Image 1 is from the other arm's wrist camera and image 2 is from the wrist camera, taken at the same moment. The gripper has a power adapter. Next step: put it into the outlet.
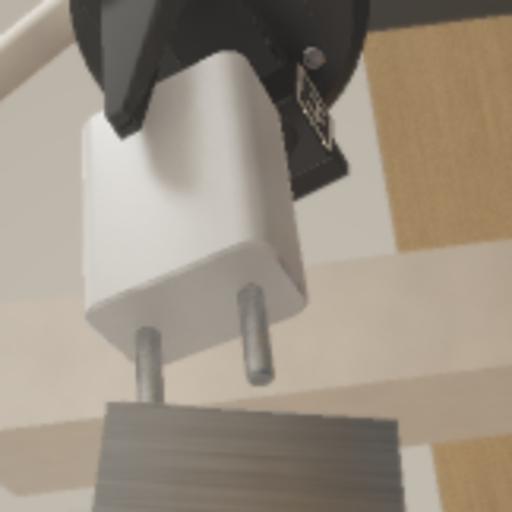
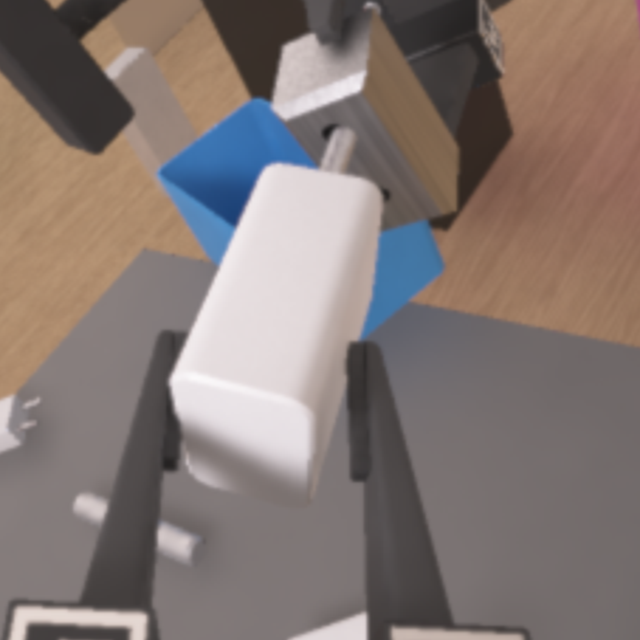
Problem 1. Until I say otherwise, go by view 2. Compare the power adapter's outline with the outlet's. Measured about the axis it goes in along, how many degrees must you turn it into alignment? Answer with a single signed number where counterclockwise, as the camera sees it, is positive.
+31 degrees
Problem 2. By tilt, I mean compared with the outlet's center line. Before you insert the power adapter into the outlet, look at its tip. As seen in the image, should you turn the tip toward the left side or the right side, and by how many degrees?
The left side, 9 degrees
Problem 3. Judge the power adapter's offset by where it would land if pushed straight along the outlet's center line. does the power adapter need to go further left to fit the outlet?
no
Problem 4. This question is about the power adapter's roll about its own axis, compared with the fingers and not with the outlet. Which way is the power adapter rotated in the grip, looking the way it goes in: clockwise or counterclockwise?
counterclockwise
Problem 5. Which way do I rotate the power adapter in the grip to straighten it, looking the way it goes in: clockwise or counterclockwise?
clockwise
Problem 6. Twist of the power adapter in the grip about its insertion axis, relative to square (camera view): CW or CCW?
CCW
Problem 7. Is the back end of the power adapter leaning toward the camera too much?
Yes
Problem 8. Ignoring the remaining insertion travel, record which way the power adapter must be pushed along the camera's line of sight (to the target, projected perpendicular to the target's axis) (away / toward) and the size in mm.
Away, 4 mm
